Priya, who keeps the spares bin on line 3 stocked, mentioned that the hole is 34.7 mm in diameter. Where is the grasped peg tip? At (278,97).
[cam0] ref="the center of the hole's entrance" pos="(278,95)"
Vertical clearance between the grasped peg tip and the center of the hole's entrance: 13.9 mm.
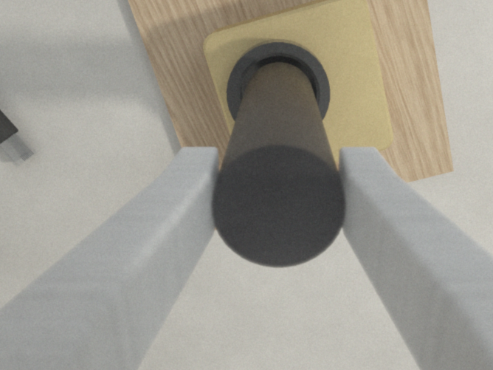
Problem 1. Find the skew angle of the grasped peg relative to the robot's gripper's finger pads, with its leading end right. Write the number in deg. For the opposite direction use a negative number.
0
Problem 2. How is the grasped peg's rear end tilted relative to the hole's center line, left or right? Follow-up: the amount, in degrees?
0°
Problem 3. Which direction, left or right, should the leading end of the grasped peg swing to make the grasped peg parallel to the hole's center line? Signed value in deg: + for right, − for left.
0
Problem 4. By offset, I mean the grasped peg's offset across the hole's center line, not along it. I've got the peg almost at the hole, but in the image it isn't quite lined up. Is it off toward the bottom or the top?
top
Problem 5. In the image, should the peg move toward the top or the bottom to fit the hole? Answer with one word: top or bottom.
bottom
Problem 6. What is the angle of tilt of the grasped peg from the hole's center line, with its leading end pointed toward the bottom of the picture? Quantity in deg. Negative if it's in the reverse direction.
0
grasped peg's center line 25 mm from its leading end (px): (278,111)
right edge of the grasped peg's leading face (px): (313,97)
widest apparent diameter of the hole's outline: 77 px
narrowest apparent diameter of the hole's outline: 76 px
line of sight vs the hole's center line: 12°
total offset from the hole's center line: 2 mm
